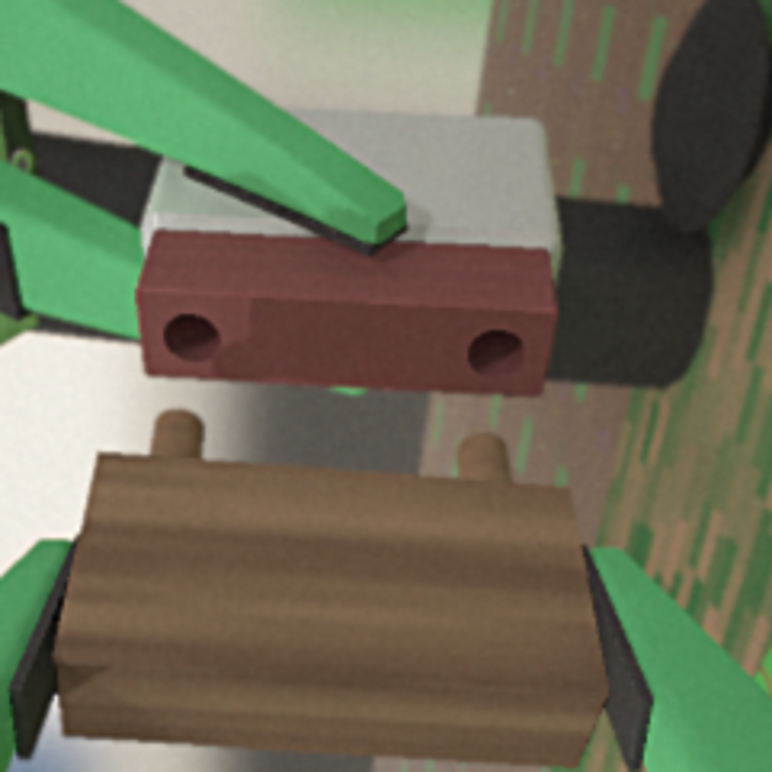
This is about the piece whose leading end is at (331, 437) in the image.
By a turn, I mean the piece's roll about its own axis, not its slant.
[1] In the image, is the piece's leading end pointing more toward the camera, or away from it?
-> Away
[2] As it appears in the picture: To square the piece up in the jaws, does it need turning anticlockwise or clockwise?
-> Anticlockwise
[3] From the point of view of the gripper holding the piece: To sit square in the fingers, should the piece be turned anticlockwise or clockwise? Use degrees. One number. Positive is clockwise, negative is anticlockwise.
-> -4
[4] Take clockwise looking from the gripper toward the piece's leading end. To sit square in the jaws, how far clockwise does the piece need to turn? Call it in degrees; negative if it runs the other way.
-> -4
